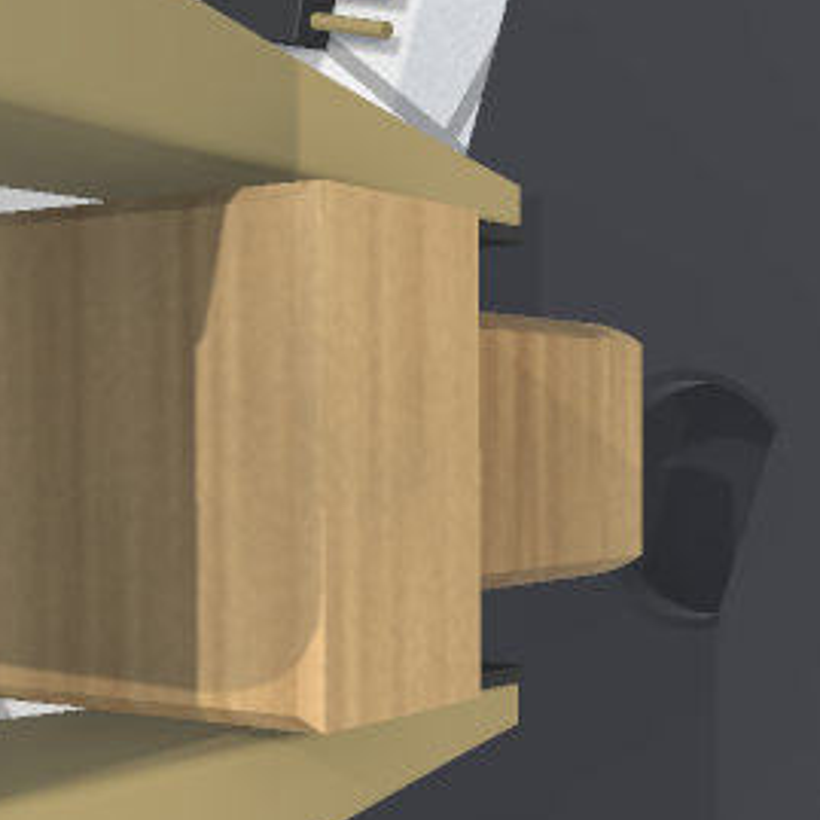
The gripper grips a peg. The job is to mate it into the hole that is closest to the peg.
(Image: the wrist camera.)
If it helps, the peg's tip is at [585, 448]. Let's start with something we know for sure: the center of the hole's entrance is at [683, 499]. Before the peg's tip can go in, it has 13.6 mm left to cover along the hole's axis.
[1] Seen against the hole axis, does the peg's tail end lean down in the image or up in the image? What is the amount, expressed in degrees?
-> 1° down

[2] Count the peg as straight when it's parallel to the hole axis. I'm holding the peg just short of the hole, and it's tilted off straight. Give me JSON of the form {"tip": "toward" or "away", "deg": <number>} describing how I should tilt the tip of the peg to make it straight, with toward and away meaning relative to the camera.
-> {"tip": "toward", "deg": 3}

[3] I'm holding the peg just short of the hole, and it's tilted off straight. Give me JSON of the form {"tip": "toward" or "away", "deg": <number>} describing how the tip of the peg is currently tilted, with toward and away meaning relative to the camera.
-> {"tip": "away", "deg": 3}

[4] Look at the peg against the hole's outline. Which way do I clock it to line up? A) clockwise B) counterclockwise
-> A

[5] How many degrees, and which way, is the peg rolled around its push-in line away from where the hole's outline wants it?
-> 19° counterclockwise.

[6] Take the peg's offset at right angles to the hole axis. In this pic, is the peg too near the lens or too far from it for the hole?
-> Too far

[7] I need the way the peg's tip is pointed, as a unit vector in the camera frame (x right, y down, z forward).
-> [0.52, -0.01, 0.85]

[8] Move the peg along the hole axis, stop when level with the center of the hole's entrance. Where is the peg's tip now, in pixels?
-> [669, 449]
